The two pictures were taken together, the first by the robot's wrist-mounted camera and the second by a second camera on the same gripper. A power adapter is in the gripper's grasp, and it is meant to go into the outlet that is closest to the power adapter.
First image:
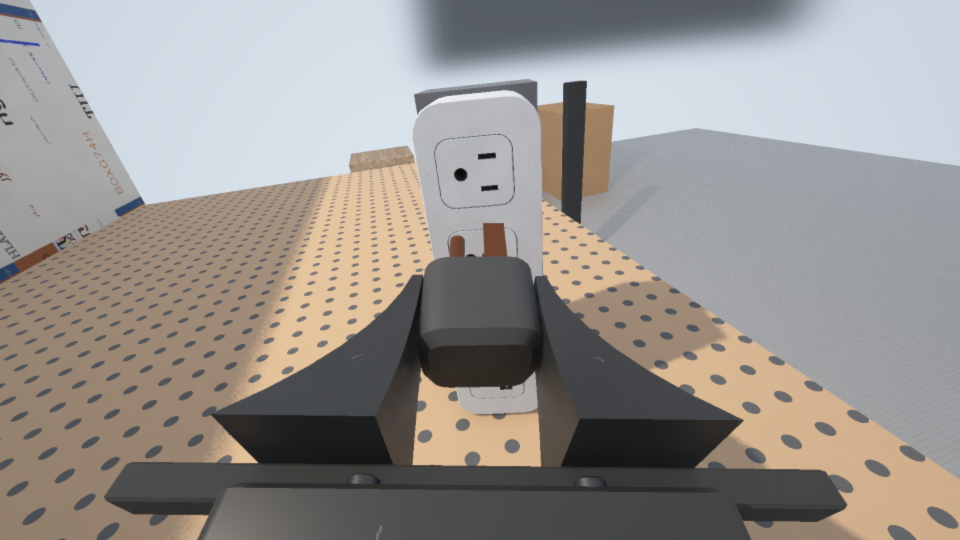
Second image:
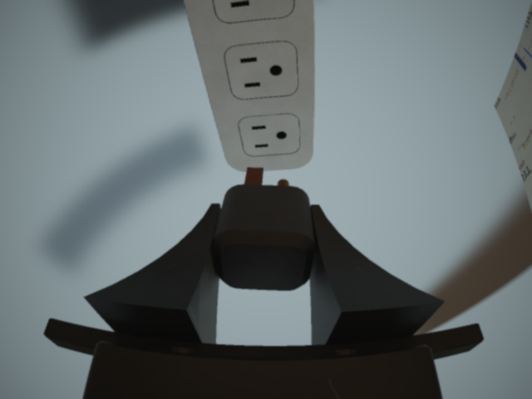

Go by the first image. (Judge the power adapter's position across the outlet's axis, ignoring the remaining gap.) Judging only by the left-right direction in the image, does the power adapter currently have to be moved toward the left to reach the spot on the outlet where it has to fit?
Yes

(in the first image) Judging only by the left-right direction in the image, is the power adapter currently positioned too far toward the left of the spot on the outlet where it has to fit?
No

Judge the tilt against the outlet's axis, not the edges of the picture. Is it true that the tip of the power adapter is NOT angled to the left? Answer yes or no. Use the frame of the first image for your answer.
no

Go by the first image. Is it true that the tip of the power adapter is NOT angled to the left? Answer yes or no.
no

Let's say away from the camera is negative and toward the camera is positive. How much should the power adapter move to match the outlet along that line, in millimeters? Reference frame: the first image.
+10.4 mm

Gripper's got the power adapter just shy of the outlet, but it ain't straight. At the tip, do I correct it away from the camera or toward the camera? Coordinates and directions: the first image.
Away

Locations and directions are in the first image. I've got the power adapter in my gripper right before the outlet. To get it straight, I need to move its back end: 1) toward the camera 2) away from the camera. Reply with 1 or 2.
1

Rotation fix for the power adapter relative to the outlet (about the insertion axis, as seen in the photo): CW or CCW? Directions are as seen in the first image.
CCW

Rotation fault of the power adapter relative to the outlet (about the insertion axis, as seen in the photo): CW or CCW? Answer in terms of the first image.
CW
